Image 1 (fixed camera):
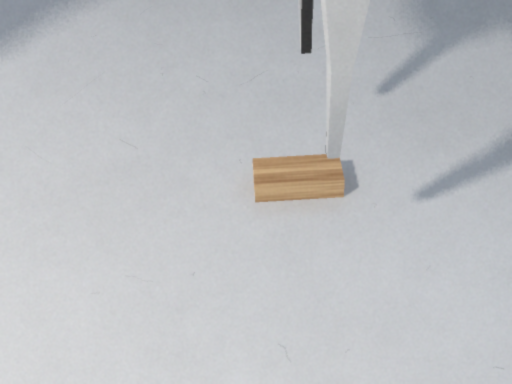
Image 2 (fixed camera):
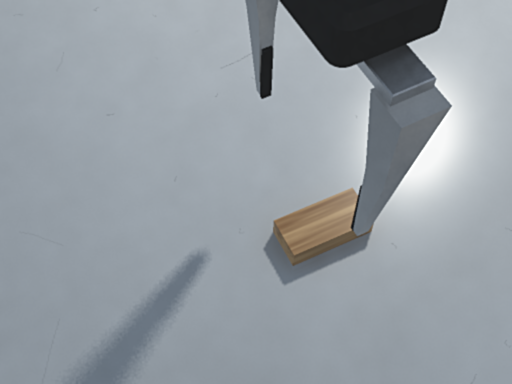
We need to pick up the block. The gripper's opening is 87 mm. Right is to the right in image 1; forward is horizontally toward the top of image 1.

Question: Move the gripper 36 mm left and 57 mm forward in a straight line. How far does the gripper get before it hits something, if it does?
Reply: All the way
